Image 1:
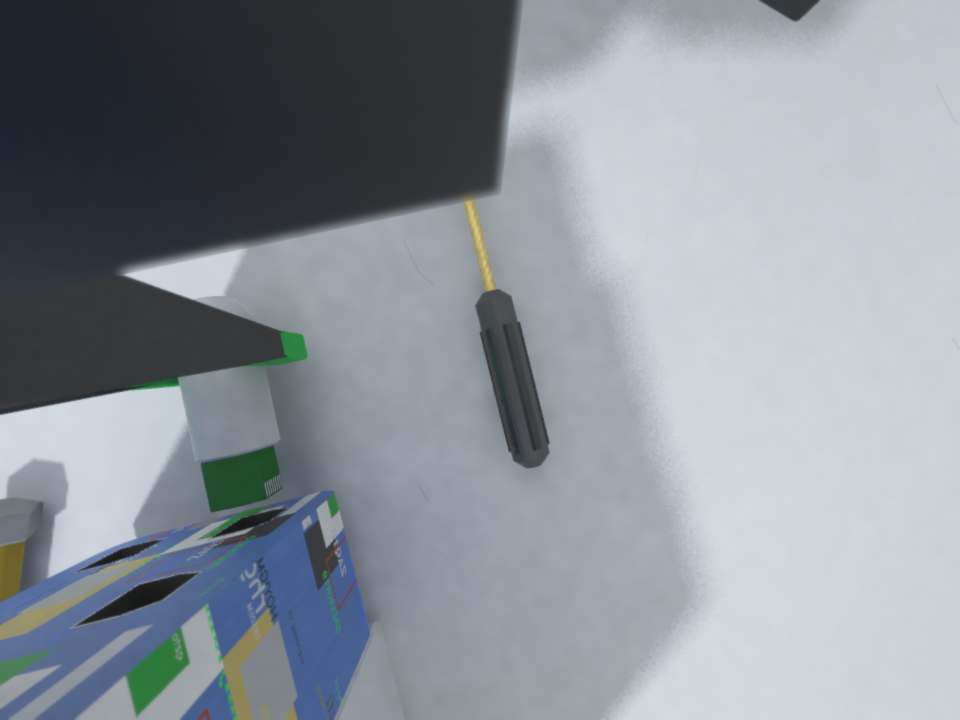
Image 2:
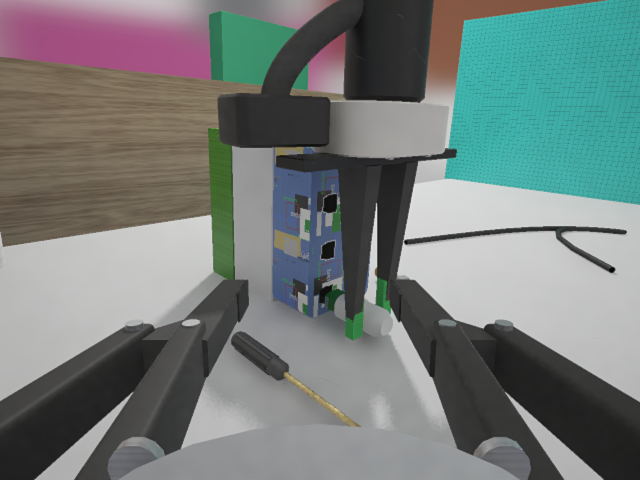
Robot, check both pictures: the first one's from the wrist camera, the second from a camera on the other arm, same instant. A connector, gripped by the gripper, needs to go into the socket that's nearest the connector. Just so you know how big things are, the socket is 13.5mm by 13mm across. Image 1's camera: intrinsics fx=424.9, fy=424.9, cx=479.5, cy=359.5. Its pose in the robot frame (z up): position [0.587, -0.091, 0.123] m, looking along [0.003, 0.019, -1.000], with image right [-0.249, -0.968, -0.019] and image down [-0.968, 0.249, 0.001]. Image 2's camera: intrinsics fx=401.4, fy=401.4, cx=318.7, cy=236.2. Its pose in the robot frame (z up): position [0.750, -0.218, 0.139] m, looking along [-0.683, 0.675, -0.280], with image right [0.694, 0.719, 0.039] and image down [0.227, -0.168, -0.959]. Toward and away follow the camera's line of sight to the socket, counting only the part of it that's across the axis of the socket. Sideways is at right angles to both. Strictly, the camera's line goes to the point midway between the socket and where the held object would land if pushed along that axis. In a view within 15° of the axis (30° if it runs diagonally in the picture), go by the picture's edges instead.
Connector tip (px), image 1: (250, 499)
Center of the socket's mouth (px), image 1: (252, 521)
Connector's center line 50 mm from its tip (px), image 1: (210, 309)
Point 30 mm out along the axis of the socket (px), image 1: (223, 407)
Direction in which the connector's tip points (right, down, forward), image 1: [0.21, 0.98, 0.00]
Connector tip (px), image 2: (331, 298)
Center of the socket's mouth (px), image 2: (325, 294)
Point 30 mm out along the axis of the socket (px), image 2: (357, 308)
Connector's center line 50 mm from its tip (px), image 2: (384, 325)
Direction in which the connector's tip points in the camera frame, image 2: [-0.66, -0.23, 0.71]
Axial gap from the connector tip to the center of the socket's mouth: 5.4 mm
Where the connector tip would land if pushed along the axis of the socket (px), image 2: (325, 296)
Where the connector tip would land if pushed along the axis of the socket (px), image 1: (255, 519)
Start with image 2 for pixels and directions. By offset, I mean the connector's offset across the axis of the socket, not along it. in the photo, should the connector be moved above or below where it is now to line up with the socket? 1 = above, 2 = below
1
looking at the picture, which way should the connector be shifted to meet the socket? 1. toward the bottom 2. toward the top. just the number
2
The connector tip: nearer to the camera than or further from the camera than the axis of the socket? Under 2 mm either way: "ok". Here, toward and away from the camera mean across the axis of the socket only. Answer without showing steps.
ok
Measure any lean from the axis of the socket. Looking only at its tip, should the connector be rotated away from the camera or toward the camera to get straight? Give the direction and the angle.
Toward the camera, 2°
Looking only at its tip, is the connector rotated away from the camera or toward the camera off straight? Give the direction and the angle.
Away from the camera, 2°
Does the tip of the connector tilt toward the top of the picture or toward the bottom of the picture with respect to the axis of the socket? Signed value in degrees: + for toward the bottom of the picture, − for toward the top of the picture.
-1
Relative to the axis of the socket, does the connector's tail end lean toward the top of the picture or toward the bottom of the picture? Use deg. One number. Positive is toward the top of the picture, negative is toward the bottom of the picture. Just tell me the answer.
-1
